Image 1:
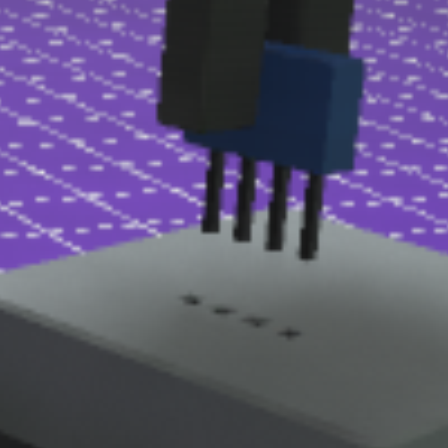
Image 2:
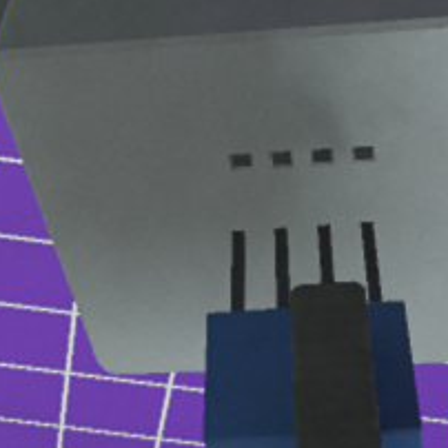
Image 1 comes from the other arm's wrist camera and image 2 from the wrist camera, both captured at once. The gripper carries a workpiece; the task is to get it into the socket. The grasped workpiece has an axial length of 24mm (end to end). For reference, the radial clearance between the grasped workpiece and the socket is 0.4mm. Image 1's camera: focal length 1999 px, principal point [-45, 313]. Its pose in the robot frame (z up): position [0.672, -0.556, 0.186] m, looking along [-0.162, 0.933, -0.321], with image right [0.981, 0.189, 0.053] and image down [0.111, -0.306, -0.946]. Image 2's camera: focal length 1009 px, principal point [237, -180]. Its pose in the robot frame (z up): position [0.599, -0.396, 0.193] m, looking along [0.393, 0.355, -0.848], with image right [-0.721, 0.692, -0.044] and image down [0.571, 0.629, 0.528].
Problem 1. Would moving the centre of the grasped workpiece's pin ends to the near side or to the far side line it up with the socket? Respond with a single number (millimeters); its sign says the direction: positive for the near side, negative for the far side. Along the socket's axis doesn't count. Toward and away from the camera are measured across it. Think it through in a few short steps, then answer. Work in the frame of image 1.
Image 1: leading end at [257, 245], socket at [238, 315]
Image 2: leading end at [302, 230], socket at [301, 158]
Let g be the gap along the axis, d the offset away from image 1's camera, and s the offset to the right in image 1
s ≈ 1.4 mm
In image 1 it looks 8.8 mm out along the axis: 0.95 g + 0.31 d = 8.8
In image 2 it looks 0.0 mm across the axis (right is positive): 0.68 d - 0.74 s = 0.0
Solving: g = 8.8 mm, d = 1.5 mm
Answer: 1.5
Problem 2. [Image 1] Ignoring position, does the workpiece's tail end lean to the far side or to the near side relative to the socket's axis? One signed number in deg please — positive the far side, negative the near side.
3
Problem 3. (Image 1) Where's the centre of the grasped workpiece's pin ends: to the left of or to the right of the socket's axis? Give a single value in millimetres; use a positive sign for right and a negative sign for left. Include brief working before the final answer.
Leading end at [257, 245], socket at [238, 315]
Gap along the axis ≈ 8.8 mm
Pushed straight in, it lands at [250, 312]
Its miss has a component of 11.2 px right
Scale that way ≈ 8.16 px/mm
Offset = 11.2 / 8.16 = 1.4 mm
Answer: 1.4
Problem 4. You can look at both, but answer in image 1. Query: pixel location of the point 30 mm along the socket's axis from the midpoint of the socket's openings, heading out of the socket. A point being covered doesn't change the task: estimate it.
[263, 76]
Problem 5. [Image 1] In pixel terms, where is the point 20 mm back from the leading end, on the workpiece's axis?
[274, 83]
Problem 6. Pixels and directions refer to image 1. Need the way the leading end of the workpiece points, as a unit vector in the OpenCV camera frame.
[-0.06, 0.96, 0.27]
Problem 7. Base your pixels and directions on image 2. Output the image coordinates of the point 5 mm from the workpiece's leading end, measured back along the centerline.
[304, 269]
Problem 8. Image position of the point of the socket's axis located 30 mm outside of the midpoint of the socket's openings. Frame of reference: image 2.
[304, 403]
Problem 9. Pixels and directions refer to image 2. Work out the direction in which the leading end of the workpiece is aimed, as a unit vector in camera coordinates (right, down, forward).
[0.01, -0.56, 0.83]
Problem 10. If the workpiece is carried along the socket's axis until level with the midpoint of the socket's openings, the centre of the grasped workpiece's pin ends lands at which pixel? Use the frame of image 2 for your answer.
[301, 169]
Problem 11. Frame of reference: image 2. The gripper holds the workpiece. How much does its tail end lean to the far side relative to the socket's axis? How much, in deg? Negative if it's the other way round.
2
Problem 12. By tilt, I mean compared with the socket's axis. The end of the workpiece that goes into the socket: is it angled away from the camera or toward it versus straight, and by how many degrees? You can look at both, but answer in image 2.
Toward the camera, 2°
